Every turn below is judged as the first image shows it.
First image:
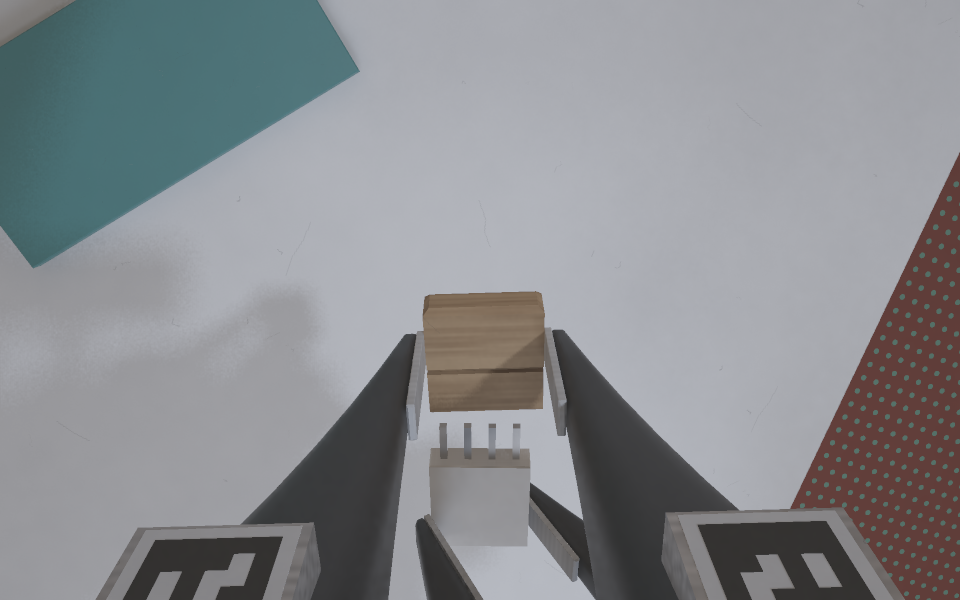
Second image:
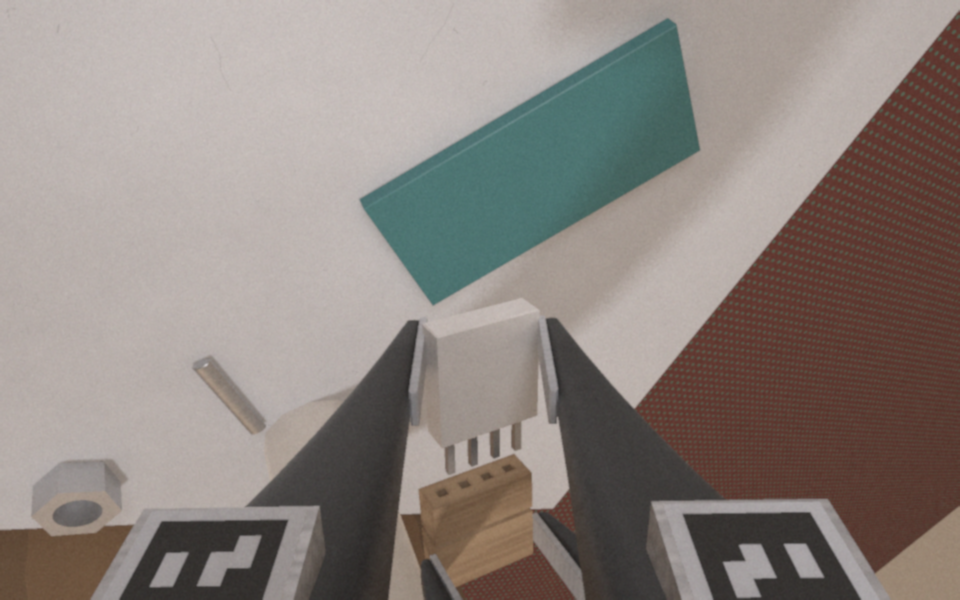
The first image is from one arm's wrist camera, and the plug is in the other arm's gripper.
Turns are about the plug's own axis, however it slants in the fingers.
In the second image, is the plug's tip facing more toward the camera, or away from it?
Away

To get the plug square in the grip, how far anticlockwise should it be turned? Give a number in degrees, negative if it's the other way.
28.9

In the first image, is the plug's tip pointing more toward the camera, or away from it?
Toward

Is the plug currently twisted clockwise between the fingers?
Yes
